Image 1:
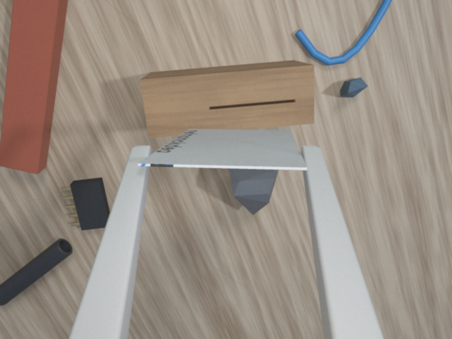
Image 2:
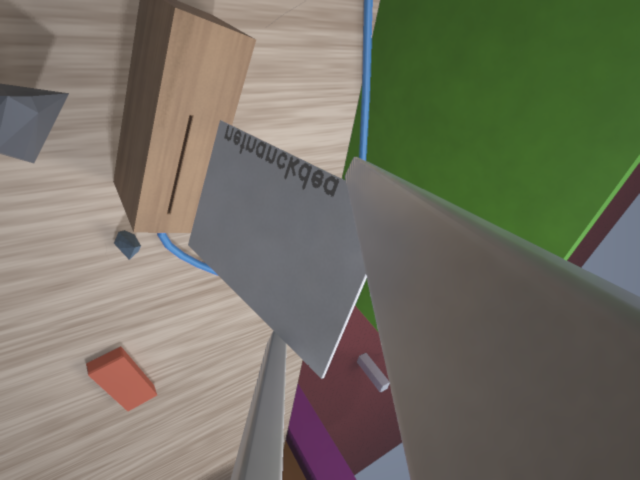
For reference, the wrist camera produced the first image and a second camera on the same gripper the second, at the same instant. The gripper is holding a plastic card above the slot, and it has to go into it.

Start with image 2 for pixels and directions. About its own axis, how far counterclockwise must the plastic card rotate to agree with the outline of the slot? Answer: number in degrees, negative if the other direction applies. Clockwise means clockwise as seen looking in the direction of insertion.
4
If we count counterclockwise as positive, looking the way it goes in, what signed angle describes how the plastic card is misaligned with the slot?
-4°
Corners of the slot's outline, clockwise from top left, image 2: [189, 116], [192, 117], [170, 212], [167, 212]
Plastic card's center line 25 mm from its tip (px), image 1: [235, 137]
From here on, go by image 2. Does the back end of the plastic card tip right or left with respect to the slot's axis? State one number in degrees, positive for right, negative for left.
9
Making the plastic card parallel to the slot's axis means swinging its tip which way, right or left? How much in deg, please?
Right, 9°
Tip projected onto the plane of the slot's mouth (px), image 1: [232, 115]
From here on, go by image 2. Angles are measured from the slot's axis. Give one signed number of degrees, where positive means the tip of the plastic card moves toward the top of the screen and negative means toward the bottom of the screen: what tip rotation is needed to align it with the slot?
5
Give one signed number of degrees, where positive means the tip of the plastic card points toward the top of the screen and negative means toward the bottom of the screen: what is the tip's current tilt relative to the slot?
-5
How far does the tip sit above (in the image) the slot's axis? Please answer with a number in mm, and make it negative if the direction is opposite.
14.0
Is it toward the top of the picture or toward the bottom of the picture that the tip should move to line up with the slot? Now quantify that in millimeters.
Down, 14.0 mm
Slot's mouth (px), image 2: [179, 167]
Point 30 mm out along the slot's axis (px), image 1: [259, 113]
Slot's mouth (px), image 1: [252, 104]
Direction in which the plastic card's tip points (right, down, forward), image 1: [0.10, -0.23, 0.97]
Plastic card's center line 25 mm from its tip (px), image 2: [236, 209]
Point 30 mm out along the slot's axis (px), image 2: [199, 198]
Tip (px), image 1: [239, 130]
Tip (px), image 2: [203, 185]
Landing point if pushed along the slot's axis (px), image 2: [173, 142]
